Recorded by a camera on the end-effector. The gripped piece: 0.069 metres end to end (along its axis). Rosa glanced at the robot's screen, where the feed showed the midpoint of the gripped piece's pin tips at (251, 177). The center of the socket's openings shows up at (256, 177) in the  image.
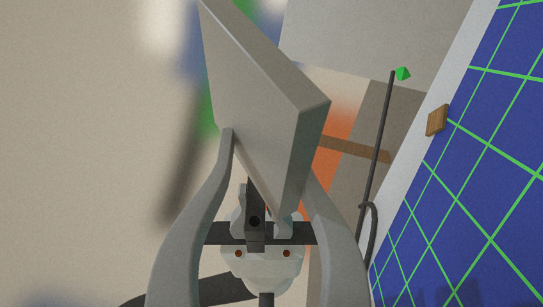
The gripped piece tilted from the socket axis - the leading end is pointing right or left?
Left

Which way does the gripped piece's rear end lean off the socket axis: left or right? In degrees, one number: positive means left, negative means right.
-2.6

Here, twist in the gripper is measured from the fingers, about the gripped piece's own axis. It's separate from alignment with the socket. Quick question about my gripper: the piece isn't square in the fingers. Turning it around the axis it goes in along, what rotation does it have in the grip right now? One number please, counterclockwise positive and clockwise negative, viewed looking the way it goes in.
31.0°

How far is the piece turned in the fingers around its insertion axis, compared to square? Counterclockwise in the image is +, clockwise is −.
31.0°

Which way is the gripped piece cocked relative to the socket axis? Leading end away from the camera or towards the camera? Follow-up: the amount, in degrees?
Towards, 1.3°

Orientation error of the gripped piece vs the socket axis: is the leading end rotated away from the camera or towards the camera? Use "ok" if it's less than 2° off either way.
ok

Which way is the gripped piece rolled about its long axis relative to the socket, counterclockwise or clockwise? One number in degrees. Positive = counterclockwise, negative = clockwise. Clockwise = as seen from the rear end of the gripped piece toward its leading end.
31.0

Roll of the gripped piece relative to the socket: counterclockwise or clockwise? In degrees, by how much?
Counterclockwise, 31.0°

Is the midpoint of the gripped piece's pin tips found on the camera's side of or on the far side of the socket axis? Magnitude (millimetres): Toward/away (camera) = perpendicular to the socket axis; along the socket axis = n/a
Camera's side, 5 mm

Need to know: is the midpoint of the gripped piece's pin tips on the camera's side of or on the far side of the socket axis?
Camera's side
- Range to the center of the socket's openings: 14.0 cm
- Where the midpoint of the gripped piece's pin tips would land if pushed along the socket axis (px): (251, 187)
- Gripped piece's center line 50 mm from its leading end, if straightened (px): (245, 98)
